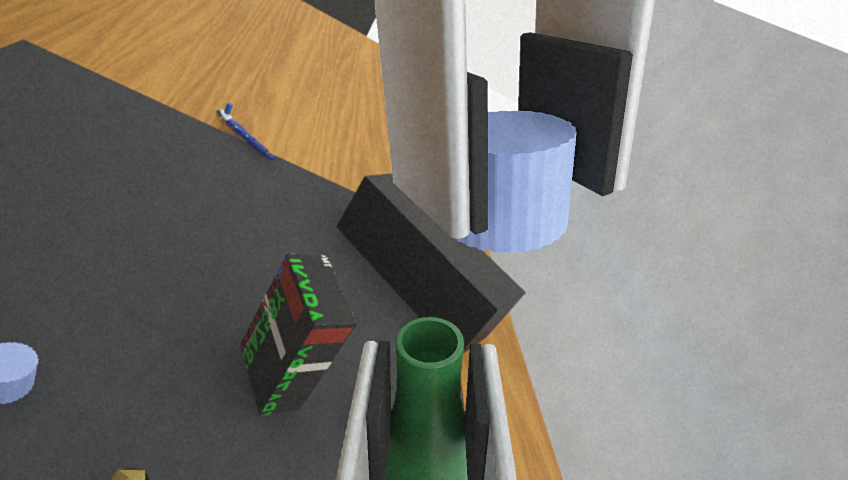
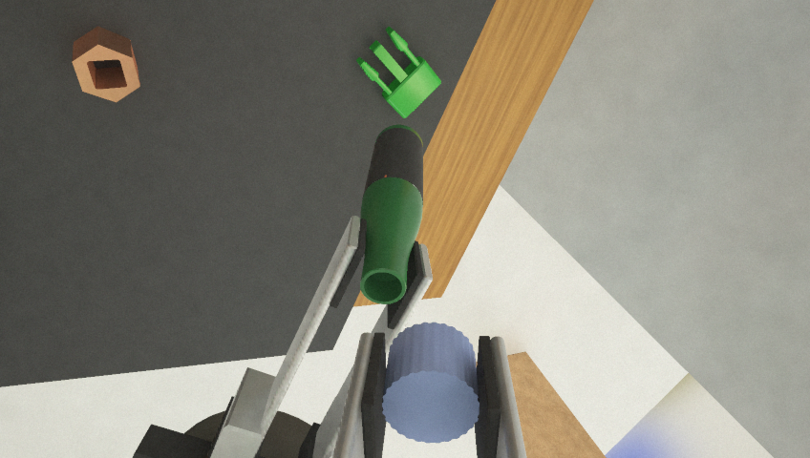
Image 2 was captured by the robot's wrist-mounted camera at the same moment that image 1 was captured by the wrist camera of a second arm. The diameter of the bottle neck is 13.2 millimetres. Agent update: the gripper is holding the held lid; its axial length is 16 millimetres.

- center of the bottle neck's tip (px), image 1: x=429, y=340
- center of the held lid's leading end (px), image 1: x=505, y=220
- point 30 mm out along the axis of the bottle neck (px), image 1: x=433, y=210
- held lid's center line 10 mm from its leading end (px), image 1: x=506, y=166
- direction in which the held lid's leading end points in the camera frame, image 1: [0.06, 0.86, 0.51]
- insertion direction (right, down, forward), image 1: [-0.01, 0.80, 0.59]
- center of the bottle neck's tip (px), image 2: x=383, y=287
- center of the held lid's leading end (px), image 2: x=431, y=357
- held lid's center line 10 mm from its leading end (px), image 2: x=431, y=387
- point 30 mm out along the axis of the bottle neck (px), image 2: x=373, y=370
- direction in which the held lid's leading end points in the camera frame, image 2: [0.06, -0.44, 0.90]
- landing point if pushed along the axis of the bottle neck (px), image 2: x=430, y=290
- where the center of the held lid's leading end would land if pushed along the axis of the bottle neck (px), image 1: x=492, y=322
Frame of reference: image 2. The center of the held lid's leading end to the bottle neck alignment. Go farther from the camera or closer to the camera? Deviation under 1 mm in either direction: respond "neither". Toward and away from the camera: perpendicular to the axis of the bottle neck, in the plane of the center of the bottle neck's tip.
neither
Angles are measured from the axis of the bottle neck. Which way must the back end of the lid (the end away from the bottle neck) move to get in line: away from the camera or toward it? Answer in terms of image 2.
Away from the camera
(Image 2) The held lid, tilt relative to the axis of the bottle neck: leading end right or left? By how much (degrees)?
2 degrees right
